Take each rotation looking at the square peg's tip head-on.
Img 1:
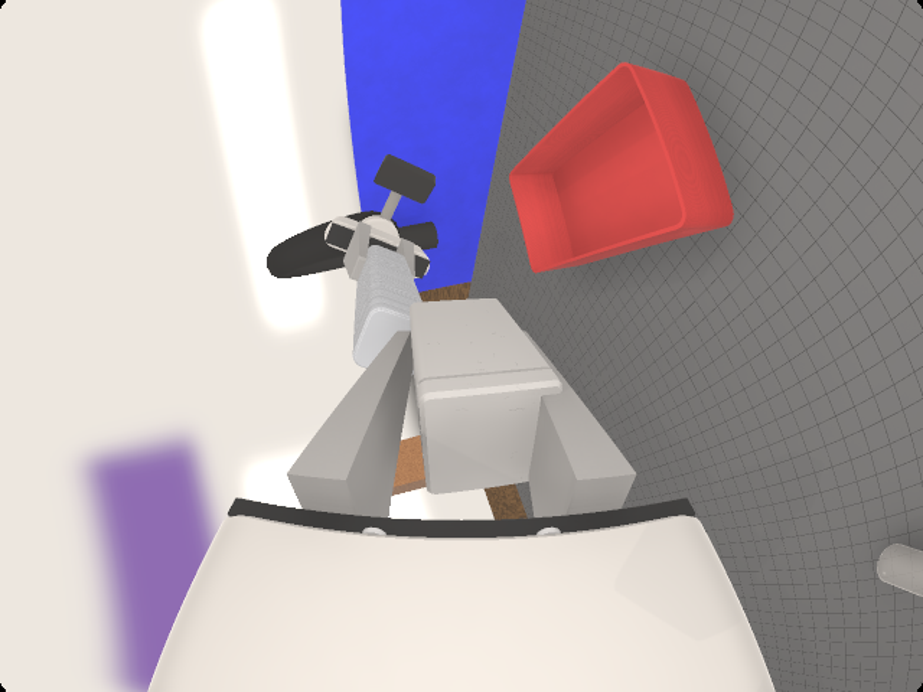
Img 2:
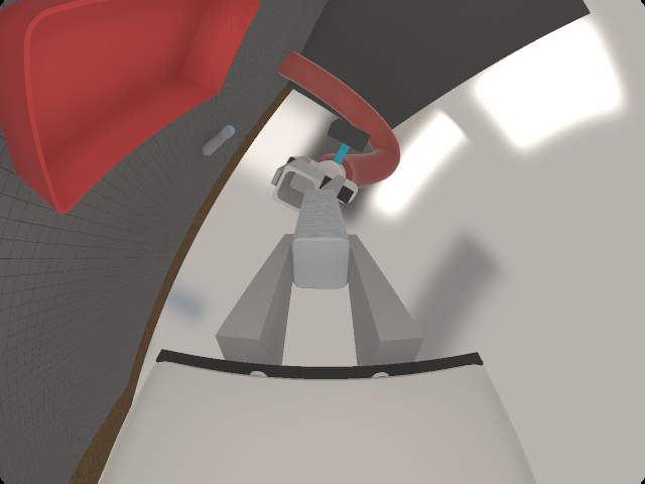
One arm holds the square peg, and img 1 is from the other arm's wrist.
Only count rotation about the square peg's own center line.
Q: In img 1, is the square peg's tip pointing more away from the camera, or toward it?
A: toward
